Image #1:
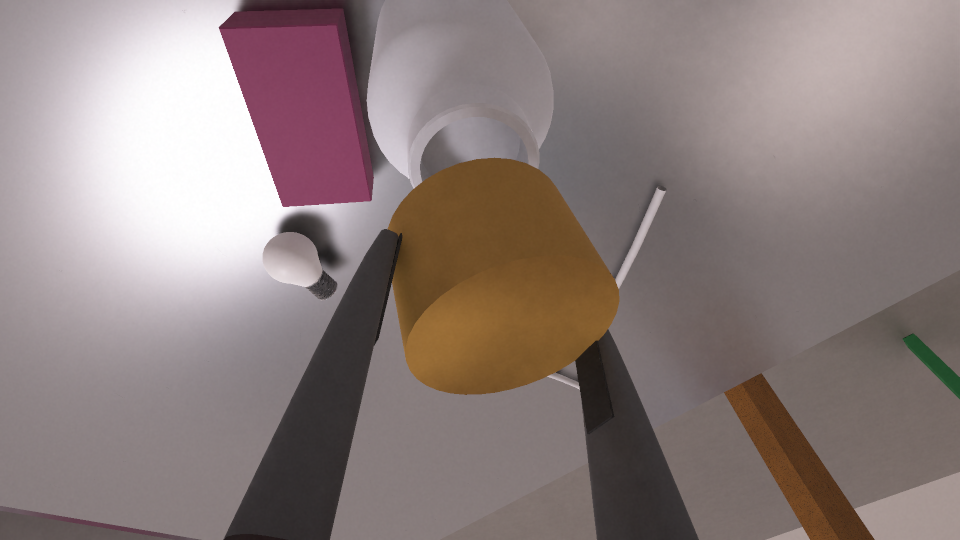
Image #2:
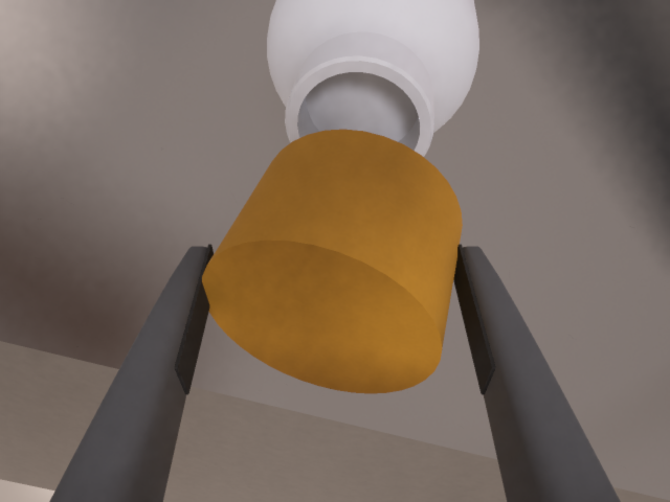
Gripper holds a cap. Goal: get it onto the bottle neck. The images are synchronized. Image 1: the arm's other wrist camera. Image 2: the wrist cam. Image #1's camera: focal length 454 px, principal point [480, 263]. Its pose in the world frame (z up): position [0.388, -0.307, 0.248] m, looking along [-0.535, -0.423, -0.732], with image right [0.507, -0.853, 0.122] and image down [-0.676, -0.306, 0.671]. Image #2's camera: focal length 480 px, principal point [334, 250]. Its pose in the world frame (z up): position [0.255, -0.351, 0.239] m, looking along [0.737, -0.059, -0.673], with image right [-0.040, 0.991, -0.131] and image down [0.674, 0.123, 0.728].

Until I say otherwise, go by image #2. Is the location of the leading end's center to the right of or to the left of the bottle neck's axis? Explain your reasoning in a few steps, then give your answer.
Leading end at [358, 216], bottle neck at [357, 130]
Gap along the axis ≈ 35.2 mm
Pushed straight on, it lands at [371, 130]
Its miss has a component of 13.2 px to the right
Scale that way ≈ 3.59 px/mm
Offset = 13.2 / 3.59 = 3.7 mm
Answer: right
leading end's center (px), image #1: [477, 235]
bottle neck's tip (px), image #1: [474, 168]
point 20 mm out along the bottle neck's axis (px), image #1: [482, 205]
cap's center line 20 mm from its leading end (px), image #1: [499, 294]
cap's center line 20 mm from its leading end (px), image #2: [334, 282]
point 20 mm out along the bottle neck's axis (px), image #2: [350, 174]
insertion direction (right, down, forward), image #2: [0.13, -0.73, 0.67]
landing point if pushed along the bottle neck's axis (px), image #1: [464, 165]
